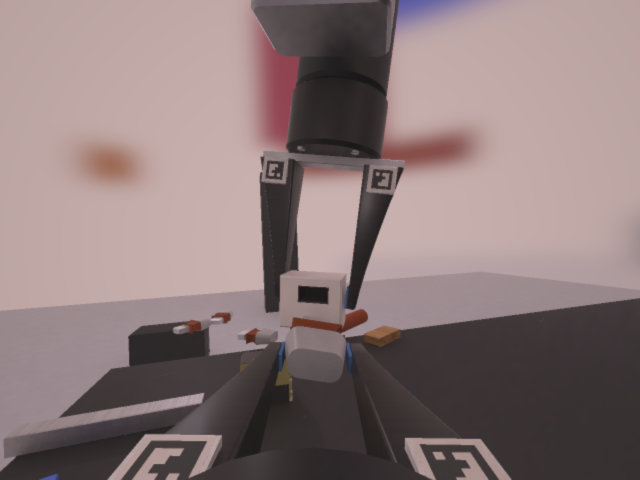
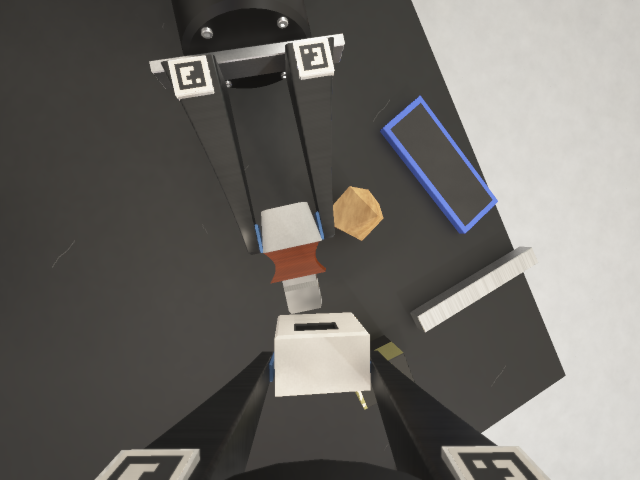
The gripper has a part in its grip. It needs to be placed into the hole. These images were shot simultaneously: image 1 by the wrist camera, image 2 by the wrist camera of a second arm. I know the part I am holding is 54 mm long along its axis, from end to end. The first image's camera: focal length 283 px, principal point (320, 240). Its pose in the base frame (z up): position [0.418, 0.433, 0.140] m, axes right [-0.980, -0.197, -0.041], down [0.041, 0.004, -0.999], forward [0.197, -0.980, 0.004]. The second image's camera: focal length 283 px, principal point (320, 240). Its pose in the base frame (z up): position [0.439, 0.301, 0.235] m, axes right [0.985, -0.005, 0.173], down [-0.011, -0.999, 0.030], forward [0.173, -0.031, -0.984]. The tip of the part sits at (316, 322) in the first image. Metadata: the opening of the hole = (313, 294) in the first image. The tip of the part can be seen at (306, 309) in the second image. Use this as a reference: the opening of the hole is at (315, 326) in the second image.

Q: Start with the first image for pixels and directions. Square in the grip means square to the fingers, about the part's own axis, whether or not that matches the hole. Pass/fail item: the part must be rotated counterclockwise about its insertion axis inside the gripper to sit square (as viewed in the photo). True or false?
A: True

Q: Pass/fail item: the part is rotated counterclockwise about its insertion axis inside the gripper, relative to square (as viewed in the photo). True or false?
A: False

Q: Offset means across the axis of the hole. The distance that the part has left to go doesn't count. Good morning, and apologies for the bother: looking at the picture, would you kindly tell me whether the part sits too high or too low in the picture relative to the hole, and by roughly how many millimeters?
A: Too low, by 16.5 mm

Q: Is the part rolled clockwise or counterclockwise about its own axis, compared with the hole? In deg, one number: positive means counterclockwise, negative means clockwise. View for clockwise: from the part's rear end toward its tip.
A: -8

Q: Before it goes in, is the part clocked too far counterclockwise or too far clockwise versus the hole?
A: clockwise

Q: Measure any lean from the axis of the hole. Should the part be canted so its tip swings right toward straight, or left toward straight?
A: Right

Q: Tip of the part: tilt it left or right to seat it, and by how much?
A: Right by 12°
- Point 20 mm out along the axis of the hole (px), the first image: (305, 302)
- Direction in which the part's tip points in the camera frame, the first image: [-0.01, -0.05, 1.00]
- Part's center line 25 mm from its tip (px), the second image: (296, 262)
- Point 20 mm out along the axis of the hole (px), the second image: (315, 283)
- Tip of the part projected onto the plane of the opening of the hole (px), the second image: (306, 316)
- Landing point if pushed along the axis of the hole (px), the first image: (317, 320)

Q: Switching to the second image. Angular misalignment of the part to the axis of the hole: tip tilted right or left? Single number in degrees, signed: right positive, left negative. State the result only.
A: 12
